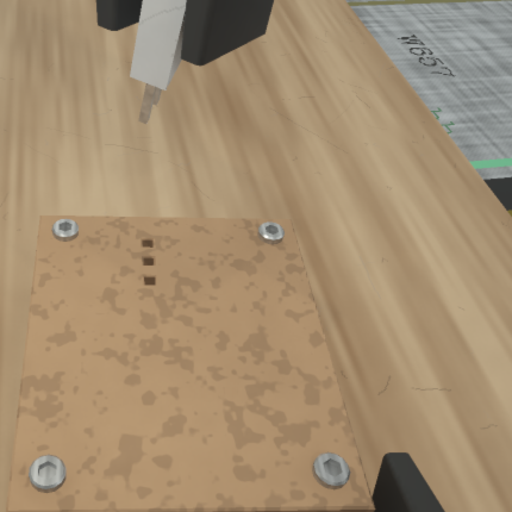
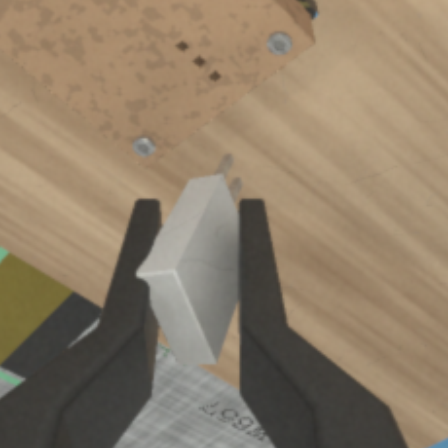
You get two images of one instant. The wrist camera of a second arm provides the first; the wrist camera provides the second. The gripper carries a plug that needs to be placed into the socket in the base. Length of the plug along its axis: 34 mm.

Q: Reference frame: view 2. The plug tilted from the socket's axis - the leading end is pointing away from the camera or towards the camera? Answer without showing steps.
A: Away
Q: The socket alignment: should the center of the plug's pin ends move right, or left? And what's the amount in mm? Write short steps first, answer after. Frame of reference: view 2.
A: Leading end at x=238, y=180, socket at x=198, y=62
Gap along the axis ≈ 26.3 mm
Pushed straight in, it lands at x=241, y=101
Its miss has a component of 46.3 px right
Scale that way ≈ 4.51 px/mm
Offset = 46.3 / 4.51 = 10.3 mm
=> 10.3 mm left
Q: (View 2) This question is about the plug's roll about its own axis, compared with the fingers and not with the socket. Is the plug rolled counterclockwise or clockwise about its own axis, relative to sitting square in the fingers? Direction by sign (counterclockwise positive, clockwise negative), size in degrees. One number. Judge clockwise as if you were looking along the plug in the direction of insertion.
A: 20
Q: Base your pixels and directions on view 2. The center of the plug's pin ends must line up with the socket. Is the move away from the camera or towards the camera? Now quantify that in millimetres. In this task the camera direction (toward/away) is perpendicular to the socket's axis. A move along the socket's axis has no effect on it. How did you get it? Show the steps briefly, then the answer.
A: View 2: leading end at x=238, y=180, socket at x=198, y=62
View 1: leading end at x=153, y=101, socket at x=148, y=260
Let g be the gap along the axis, d the offset away from view 2's camera, and s the offset to the right in view 2
s ≈ 10.3 mm
In view 2 it looks 20.6 mm out along the axis: 0.51 g + 0.86 d - 0.07 s = 20.6
In view 1 it looks -1.4 mm across the axis (right is positive): 0.67 d - 0.74 s = -1.4
Solving: g = 26.1 mm, d = 9.3 mm
=> 9.3 mm towards
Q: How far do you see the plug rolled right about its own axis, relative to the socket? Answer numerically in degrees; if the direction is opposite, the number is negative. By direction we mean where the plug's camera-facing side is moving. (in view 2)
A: 21
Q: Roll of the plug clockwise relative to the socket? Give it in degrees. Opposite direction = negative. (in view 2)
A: 21
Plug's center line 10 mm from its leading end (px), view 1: x=164, y=56
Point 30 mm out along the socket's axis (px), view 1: x=159, y=127
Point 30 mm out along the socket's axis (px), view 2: x=184, y=148
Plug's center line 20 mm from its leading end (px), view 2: x=206, y=253
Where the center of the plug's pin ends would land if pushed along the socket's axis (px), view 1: x=145, y=213
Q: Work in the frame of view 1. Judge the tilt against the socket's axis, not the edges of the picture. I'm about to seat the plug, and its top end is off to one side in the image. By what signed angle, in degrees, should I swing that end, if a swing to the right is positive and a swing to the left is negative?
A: -7°
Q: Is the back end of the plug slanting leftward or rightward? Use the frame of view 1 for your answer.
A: It slants rightward.
